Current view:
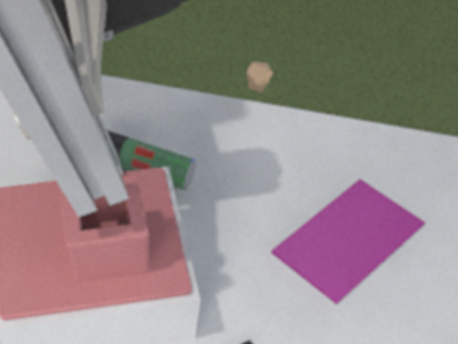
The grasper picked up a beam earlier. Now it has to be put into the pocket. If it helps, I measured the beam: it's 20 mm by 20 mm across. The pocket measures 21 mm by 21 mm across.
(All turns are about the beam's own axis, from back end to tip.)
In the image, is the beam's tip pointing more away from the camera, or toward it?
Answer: Away
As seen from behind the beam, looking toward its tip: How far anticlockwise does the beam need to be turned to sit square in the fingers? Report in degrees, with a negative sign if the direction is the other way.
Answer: -2.6
